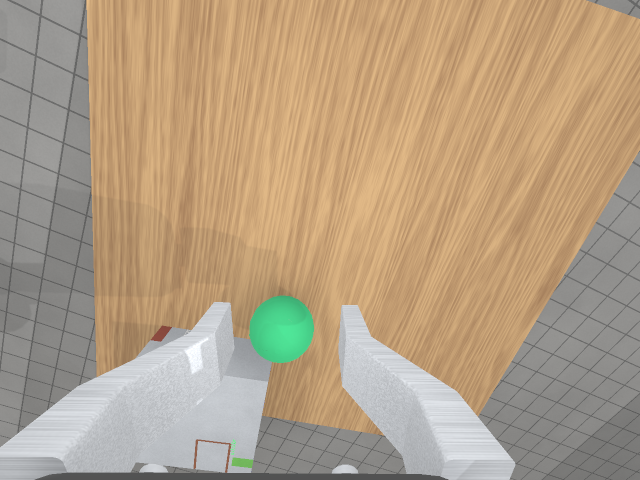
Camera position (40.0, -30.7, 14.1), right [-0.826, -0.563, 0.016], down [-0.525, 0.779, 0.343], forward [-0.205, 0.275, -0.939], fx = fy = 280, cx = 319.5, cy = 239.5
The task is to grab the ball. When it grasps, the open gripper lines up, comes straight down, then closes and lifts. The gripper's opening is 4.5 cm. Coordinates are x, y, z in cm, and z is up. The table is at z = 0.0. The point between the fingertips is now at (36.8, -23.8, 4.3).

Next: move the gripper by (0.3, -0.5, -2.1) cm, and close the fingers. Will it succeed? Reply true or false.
false

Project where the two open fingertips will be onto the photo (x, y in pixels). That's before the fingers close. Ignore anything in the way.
(244, 289) and (337, 291)
